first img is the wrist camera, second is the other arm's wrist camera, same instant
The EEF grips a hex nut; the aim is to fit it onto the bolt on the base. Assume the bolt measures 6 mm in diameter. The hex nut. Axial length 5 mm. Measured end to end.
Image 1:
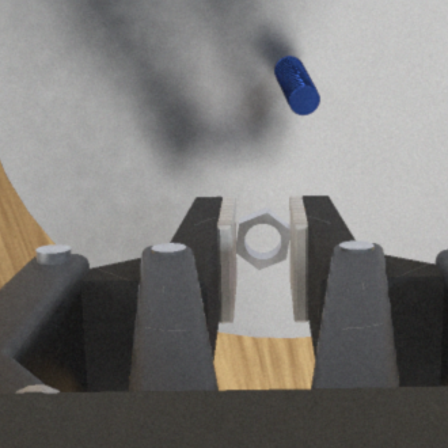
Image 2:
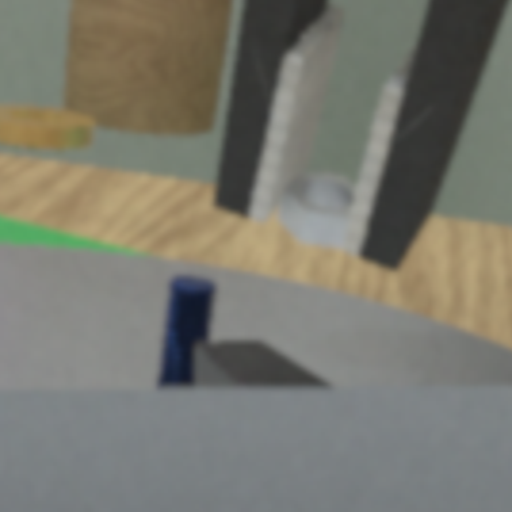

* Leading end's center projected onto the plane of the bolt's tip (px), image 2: (314, 255)
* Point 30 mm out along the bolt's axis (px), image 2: (224, 36)
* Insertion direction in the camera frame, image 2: [-0.08, 0.97, 0.24]
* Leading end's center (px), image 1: (262, 235)
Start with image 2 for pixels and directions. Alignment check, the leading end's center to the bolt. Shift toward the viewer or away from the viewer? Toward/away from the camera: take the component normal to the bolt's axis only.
Toward
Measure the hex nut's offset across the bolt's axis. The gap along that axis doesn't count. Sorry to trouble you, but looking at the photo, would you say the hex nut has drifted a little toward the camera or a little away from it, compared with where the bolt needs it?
away
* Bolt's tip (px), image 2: (193, 281)
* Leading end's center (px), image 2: (318, 225)
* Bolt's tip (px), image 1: (304, 101)
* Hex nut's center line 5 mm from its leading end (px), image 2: (326, 194)
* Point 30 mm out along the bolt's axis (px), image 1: (346, 183)
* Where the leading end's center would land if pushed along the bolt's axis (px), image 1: (259, 223)
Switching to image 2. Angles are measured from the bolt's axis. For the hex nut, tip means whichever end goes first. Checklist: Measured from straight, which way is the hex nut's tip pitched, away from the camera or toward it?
The tip is pitched 21° away from the camera.
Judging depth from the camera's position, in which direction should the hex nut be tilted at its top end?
Away from the camera's position
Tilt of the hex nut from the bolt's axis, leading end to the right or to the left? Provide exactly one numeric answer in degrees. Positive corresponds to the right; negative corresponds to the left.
-4
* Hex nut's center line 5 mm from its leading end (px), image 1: (263, 241)
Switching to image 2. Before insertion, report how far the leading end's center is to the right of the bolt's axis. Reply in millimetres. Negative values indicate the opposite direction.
14.4
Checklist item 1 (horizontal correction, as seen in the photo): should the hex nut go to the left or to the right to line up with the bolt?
Left
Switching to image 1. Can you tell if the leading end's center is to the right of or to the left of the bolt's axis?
Left
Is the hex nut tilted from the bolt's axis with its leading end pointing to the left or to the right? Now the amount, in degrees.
Right, 2°
